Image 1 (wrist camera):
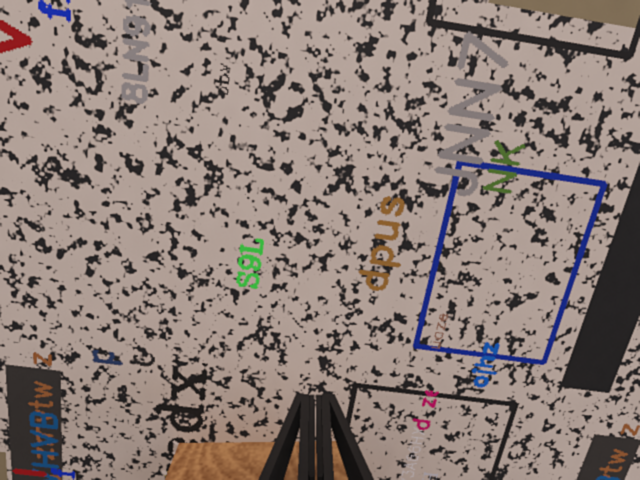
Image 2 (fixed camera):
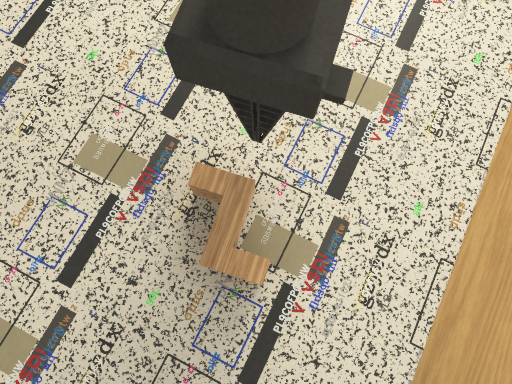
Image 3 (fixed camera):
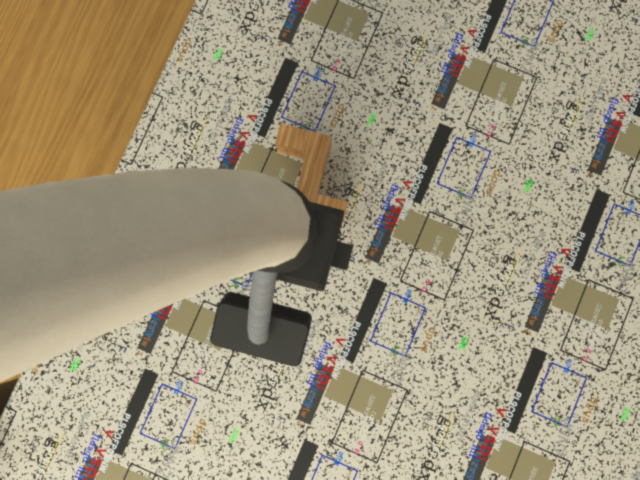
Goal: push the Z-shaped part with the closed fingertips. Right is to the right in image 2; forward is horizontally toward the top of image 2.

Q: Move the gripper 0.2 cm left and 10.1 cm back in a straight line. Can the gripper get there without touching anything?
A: No
